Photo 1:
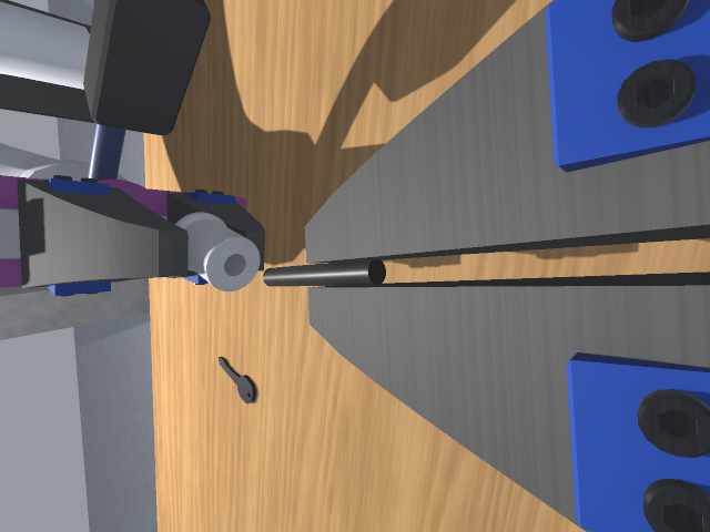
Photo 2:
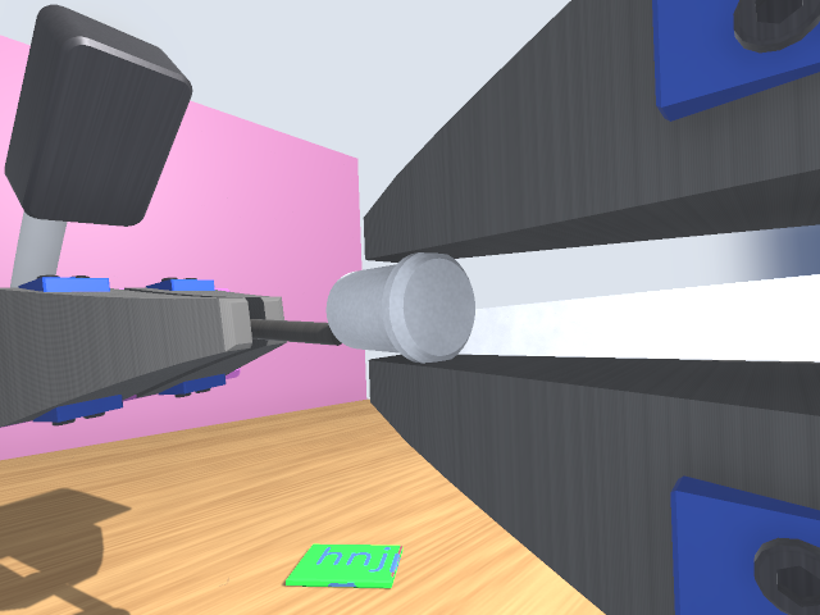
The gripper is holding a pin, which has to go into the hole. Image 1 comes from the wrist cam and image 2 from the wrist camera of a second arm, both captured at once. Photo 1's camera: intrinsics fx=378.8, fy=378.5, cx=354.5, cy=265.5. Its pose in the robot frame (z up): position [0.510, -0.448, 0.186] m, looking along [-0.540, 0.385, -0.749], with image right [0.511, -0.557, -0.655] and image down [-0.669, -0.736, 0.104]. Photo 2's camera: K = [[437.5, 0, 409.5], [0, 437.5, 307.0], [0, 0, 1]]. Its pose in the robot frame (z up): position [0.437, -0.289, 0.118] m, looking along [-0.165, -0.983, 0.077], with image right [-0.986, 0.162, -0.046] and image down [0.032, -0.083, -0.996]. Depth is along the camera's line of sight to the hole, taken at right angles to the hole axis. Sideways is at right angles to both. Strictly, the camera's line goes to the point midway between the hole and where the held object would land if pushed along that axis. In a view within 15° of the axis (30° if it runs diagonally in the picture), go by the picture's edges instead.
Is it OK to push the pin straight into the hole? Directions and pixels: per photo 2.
No. Tilt the pin's tail end 22 degrees away from the viewer, pivoting on its tip. Shift the pin 5.6 mm toward the top of the picture and 0.6 mm toward the viewer. Then guide it straight in.
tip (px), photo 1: [271, 277]
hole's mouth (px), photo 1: [235, 265]
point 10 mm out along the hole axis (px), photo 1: [252, 276]
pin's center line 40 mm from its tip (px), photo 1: [369, 272]
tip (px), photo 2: [338, 334]
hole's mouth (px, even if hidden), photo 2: [360, 310]
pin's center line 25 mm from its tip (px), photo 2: [265, 329]
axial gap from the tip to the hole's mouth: 10.7 mm
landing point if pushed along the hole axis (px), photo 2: [362, 335]
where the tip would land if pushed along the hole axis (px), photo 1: [252, 265]
